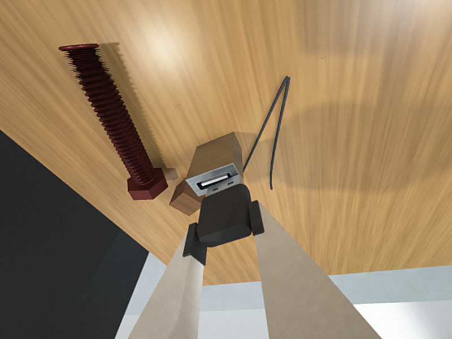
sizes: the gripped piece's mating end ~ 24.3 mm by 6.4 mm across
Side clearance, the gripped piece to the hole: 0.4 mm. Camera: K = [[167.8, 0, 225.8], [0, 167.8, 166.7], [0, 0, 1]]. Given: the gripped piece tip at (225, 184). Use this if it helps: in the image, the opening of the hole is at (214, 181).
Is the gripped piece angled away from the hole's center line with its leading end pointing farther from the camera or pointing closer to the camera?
Farther
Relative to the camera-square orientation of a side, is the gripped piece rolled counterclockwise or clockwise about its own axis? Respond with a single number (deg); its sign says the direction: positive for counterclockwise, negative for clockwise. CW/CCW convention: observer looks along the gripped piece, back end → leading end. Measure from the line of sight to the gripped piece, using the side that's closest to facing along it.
29
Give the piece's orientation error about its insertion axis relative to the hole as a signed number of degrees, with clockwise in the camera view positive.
-3°
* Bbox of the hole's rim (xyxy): [195, 172, 233, 190]
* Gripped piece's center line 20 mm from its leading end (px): (225, 207)
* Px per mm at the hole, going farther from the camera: 1.1
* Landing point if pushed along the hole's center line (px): (225, 181)
